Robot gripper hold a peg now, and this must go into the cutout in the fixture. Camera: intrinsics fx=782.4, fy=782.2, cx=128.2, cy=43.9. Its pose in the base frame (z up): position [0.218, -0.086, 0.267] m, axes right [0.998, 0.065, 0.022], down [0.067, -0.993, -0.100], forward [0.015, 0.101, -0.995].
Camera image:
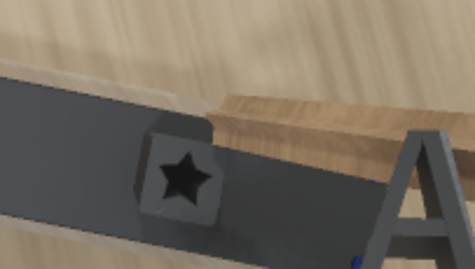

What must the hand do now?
Tilt the peg's tail end 18.2 degrees to the left and 4.1 degrees toward the top of the picture, pivoting on its leading end. Turn it 11.0 degrees clockwise, as seen from its tail end. Shift the peg 8.4 mm to the left and 11.6 mm toward the bottom of the picture. Then slide it straight in.
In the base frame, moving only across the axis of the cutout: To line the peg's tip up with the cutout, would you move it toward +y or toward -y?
-y
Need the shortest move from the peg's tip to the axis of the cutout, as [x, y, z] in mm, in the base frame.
[-7.6, -12.2, 0.0]
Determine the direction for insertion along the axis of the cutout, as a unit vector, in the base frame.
[0.00, 0.00, -1.00]
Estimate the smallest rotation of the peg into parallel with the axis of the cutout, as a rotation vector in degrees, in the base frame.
[-3, -18, 0]
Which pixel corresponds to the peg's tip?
(227, 121)
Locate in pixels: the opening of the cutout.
(184, 179)
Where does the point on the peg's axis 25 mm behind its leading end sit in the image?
(293, 131)
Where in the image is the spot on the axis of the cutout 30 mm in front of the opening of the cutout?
(201, 192)
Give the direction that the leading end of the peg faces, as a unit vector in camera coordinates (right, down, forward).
[-0.33, 0.02, 0.94]
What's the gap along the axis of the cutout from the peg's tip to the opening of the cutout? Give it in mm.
Can't tell exactly from nearly end-on: probably 0 to 13 mm. A side view would settle it.
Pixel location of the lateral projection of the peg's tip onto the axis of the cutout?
(185, 180)
